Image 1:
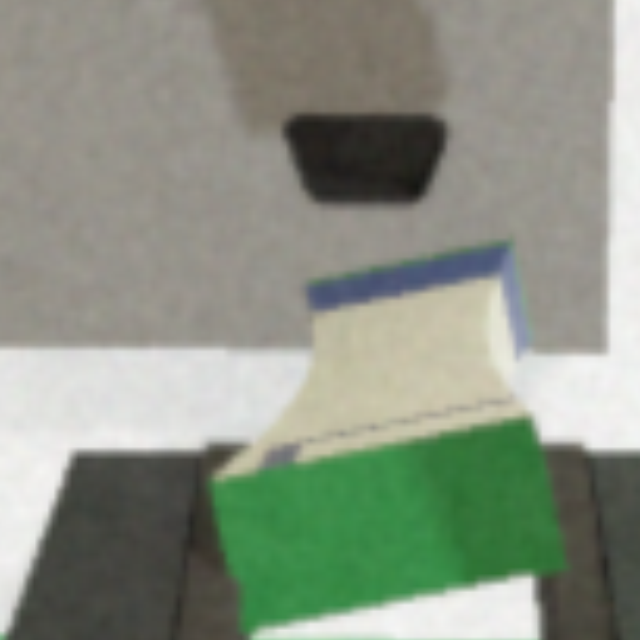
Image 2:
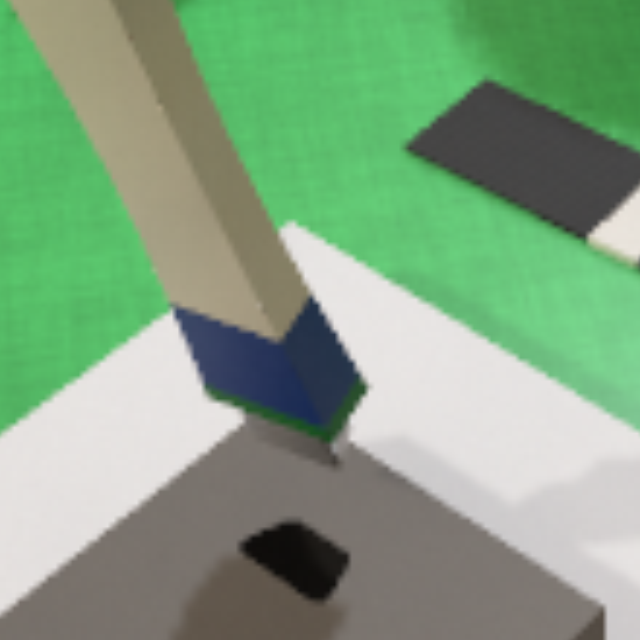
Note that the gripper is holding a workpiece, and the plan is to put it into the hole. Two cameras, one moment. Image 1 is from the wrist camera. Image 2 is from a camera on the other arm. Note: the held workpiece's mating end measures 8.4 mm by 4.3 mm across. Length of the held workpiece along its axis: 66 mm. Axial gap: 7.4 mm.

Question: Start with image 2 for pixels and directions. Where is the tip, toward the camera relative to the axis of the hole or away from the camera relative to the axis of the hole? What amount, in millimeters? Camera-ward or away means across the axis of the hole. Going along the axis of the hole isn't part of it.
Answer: away, 6.0 mm
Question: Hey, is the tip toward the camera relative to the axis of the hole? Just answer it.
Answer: no
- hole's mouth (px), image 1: [366, 160]
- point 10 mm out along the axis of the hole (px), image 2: [282, 474]
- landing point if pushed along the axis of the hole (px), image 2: [321, 494]
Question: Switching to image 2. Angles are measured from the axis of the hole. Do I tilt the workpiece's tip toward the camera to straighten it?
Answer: Yes.
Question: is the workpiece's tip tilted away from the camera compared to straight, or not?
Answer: yes
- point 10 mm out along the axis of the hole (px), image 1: [358, 211]
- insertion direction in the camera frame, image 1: [0.03, -0.31, 0.95]
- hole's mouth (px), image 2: [300, 556]
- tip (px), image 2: [309, 434]
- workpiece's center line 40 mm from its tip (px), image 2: [129, 78]
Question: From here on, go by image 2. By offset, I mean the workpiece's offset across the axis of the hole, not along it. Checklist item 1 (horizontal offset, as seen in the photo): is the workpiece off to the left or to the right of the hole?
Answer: Right
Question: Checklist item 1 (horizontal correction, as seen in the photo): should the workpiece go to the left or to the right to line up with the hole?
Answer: Left
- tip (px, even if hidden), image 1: [420, 297]
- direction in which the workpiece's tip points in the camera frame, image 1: [0.02, -0.12, 0.99]
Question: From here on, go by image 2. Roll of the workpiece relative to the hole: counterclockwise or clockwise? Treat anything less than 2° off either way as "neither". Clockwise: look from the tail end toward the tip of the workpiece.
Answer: counterclockwise
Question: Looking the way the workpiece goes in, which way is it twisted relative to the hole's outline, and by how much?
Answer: Counterclockwise, 12°
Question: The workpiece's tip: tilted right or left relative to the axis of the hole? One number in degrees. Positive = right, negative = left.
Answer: 9
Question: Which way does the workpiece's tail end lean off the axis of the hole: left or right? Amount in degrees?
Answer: left, 9°
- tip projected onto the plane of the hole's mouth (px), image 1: [423, 256]
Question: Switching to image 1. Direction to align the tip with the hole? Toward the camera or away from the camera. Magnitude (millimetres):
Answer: toward, 5.3 mm
